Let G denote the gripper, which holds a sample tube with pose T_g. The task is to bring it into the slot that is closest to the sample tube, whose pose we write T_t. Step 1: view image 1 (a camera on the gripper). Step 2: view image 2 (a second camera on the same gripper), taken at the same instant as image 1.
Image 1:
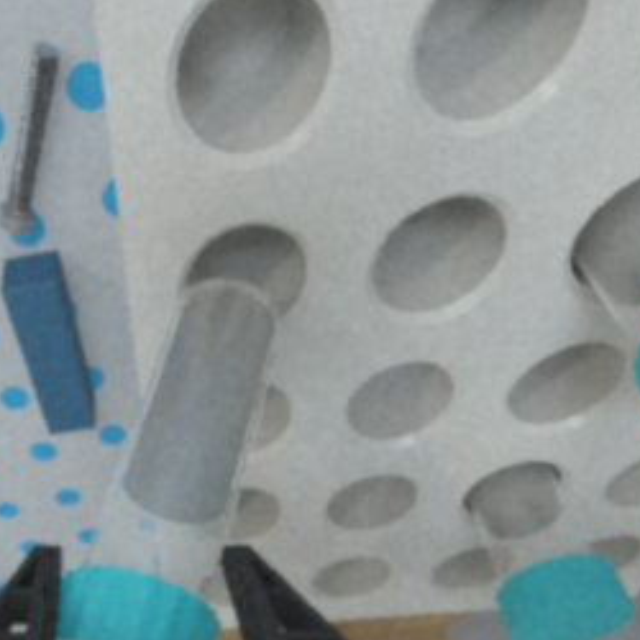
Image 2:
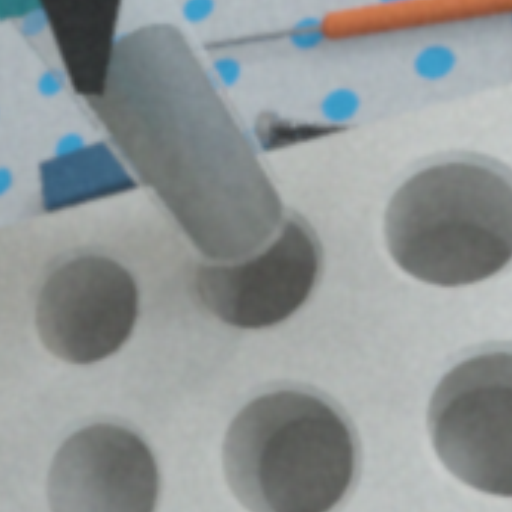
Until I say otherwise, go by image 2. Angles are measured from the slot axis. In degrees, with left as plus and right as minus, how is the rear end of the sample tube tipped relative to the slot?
+9°
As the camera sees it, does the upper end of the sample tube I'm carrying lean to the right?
No
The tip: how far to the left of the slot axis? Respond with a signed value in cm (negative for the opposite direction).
-0.05
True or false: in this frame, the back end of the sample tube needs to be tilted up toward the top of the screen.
False
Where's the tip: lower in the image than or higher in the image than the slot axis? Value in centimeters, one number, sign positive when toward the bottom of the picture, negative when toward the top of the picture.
-0.52
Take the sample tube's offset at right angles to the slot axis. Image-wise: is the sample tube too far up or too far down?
Too far up
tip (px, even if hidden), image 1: [228, 319]
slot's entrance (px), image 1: [246, 288]
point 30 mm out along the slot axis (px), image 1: [265, 379]
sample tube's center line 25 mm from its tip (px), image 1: [199, 411]
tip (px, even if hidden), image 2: [240, 224]
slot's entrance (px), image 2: [252, 266]
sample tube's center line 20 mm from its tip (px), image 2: [197, 161]
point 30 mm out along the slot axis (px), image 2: [213, 214]
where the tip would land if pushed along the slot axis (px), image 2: [253, 243]
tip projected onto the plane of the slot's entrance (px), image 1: [223, 287]
